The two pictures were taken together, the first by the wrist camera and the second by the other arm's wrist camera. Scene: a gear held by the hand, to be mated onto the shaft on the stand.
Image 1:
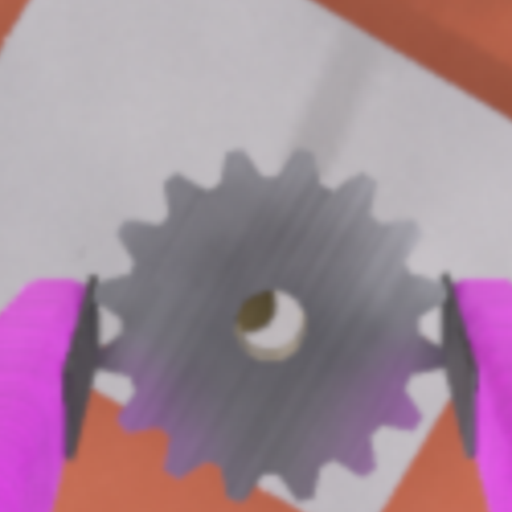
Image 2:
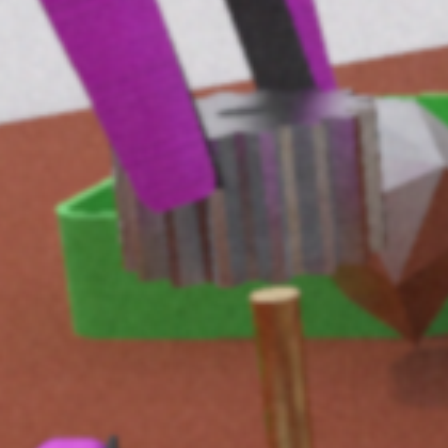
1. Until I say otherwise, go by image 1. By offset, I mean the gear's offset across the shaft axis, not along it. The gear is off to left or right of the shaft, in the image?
Right
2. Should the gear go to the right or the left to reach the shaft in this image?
The left
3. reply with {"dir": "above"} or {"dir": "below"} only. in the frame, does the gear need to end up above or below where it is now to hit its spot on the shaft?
{"dir": "above"}
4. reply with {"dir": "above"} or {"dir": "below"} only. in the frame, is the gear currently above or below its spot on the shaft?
{"dir": "below"}
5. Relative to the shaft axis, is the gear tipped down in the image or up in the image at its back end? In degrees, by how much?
up, 0.7°
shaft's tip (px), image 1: (248, 304)
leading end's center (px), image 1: (269, 316)
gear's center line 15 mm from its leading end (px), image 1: (270, 324)
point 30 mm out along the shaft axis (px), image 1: (244, 325)
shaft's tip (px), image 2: (274, 294)
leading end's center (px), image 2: (256, 254)
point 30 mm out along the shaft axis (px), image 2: (246, 38)
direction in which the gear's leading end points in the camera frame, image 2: [0.08, 0.94, 0.32]
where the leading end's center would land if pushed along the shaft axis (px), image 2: (261, 299)
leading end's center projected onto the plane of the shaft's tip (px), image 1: (269, 312)
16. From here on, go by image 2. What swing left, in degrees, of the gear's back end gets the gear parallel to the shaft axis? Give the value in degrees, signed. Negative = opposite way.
0.6
